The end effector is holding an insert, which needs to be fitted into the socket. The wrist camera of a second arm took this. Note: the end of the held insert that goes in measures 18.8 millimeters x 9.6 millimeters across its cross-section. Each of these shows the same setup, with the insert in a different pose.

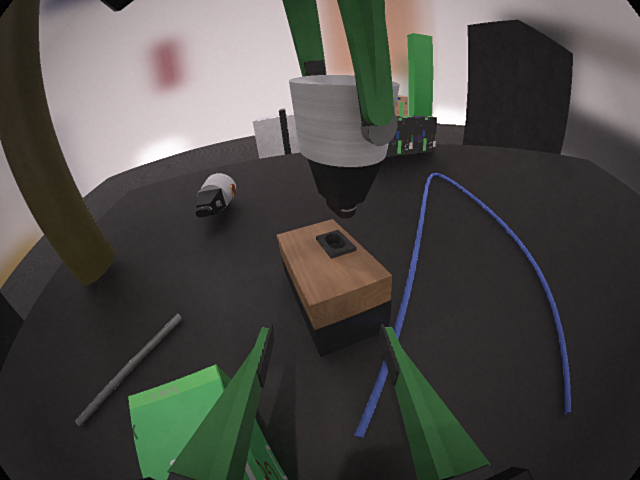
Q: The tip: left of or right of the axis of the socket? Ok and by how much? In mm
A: 4.9 mm right

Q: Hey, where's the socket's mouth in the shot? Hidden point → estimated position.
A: (334, 240)

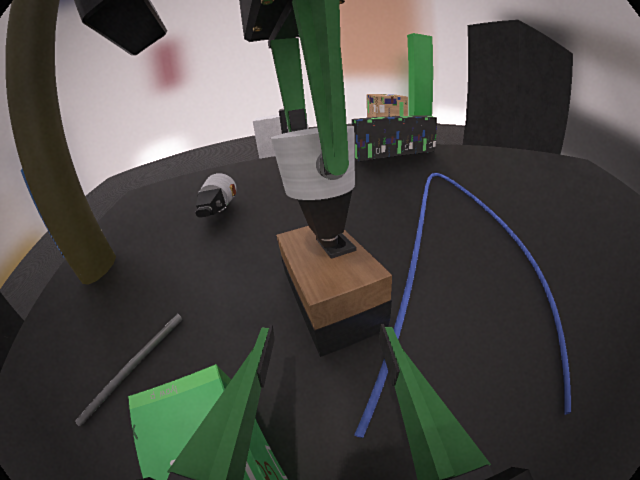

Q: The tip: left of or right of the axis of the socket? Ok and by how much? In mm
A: 4.5 mm left

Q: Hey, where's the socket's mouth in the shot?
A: (334, 240)

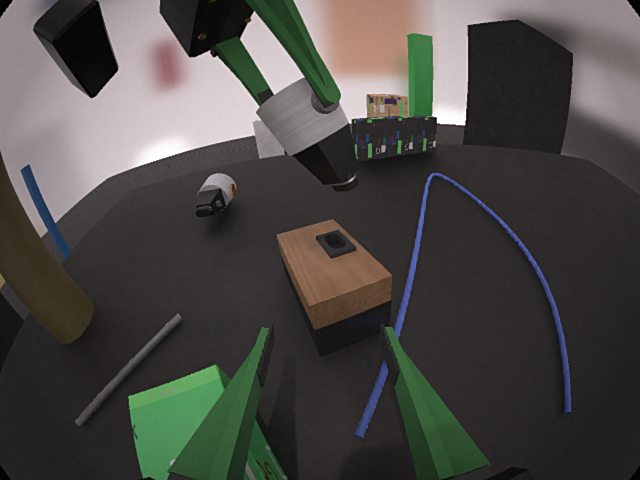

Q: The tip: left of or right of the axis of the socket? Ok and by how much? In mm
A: 10.2 mm right

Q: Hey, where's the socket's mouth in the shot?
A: (334, 240)

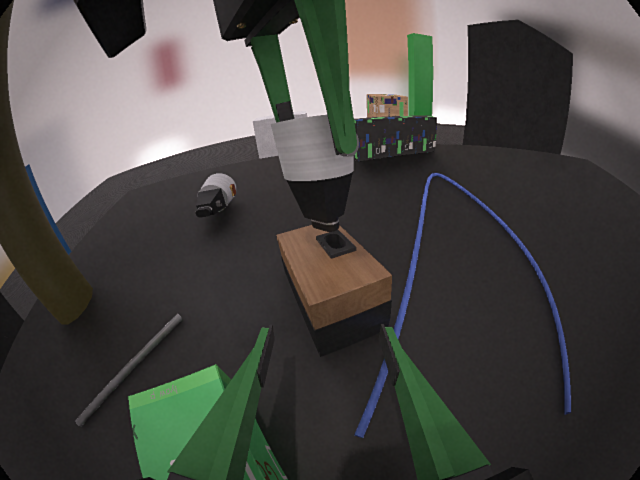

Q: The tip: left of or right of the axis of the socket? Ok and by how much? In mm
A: 4.5 mm left

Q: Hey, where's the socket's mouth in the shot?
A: (334, 240)

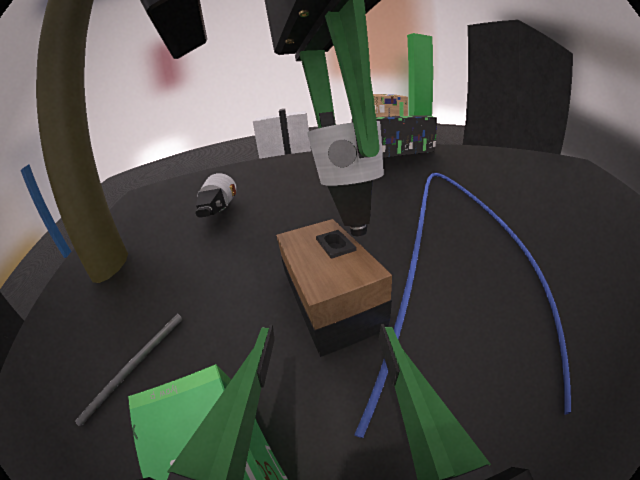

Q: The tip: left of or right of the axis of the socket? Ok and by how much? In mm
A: 15.5 mm right

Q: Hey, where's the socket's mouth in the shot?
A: (334, 240)

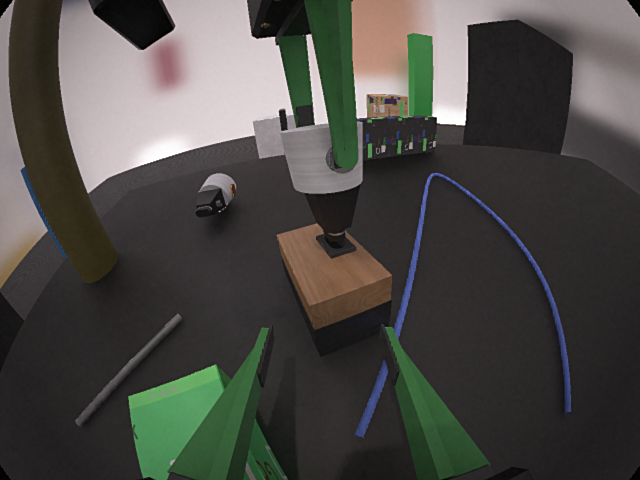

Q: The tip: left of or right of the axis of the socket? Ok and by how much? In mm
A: 0.0 mm

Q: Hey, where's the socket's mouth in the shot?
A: (334, 240)

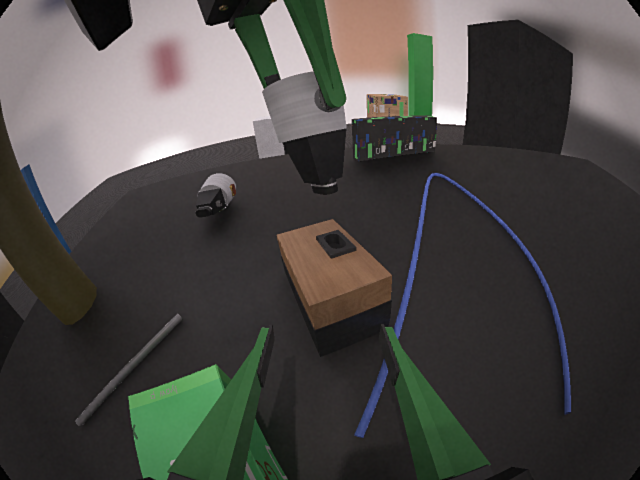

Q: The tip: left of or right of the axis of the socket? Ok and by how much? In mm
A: 2.0 mm left

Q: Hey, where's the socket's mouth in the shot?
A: (334, 240)

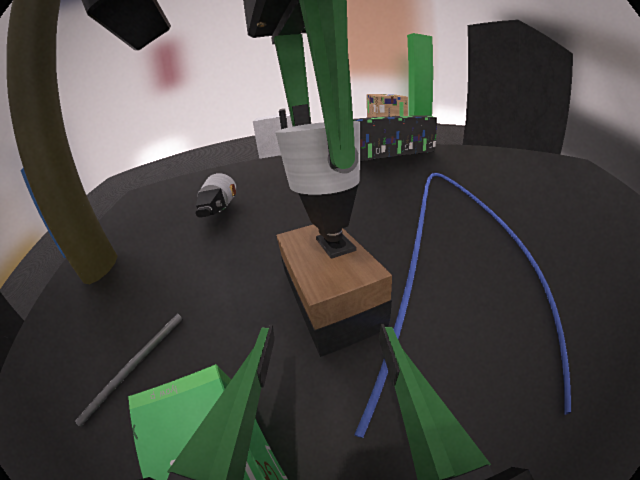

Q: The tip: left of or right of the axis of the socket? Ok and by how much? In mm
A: 2.2 mm left

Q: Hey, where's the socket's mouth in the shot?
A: (334, 240)
